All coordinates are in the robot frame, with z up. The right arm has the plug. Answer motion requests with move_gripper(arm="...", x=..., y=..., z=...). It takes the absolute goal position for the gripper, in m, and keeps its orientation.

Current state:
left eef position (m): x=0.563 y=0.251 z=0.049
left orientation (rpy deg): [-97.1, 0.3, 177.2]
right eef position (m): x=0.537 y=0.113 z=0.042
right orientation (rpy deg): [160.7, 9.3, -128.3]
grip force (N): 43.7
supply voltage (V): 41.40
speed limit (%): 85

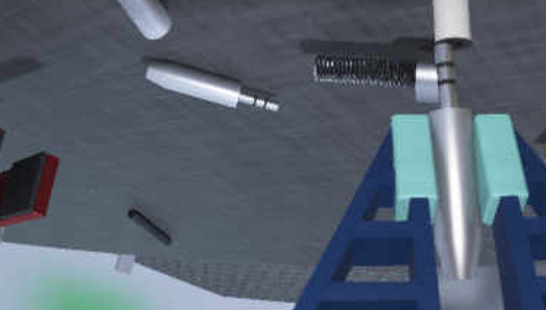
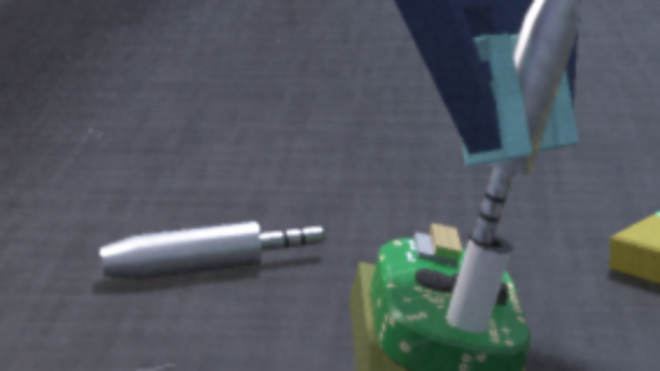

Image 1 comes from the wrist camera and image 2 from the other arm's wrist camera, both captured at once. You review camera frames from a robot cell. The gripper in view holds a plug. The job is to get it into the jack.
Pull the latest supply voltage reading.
41.40 V
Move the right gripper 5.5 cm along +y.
move_gripper(arm="right", x=0.537, y=0.168, z=0.042)
